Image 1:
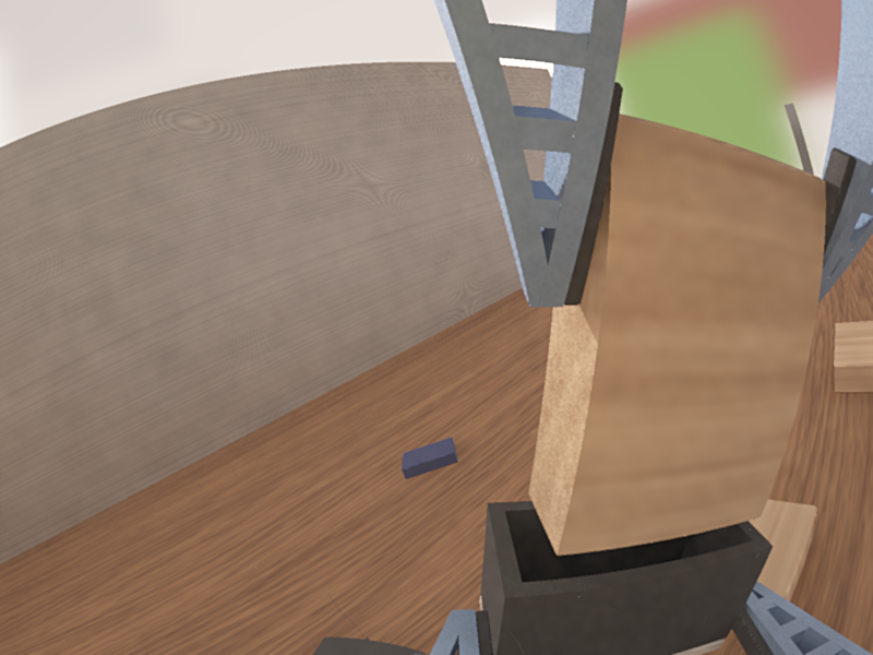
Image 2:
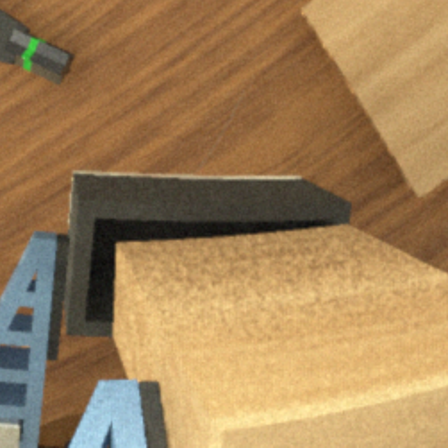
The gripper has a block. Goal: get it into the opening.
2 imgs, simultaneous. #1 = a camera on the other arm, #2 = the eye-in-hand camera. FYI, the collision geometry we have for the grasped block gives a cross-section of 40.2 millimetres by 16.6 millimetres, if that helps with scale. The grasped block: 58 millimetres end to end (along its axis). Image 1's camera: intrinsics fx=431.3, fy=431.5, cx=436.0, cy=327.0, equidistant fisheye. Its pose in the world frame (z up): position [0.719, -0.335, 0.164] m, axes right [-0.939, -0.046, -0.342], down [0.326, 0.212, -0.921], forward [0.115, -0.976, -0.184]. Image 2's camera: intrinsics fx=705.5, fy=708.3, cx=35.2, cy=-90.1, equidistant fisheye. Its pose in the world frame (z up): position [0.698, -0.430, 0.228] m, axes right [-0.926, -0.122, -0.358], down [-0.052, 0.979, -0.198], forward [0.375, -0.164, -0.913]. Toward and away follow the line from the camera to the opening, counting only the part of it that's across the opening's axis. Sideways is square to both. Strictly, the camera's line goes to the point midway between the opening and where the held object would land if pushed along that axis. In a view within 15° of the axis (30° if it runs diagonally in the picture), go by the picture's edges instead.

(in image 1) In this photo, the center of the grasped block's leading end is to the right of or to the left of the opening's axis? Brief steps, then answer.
Leading end at (650, 513), opening at (631, 531)
Gap along the axis ≈ 3.5 mm
Pushed straight in, it lands at (645, 529)
Its miss has a component of 13.1 px to the right
Scale that way ≈ 5.49 px/mm
Offset = 13.1 / 5.49 = 2.4 mm
Answer: right

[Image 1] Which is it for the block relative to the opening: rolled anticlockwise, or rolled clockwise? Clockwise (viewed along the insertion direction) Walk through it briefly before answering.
Across its leading end, its midline runs from (545, 525) to (730, 498)
Matched to the opening, that would run from (543, 520) to (733, 501)
So it's rolled about 3° anticlockwise
Answer: anticlockwise
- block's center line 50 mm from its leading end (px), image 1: (704, 207)
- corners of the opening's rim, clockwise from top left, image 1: (504, 510), (703, 488), (753, 540), (521, 582)
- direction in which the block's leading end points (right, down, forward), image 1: [-0.05, 0.98, 0.20]
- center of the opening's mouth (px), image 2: (214, 273)
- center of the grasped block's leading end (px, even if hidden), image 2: (234, 281)
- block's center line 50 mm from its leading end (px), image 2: (372, 421)
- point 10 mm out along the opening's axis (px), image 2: (228, 292)
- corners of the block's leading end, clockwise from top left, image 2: (121, 245), (341, 228), (334, 307), (117, 329)
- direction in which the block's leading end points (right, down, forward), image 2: [-0.03, 0.18, 0.98]
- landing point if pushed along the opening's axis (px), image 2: (229, 274)
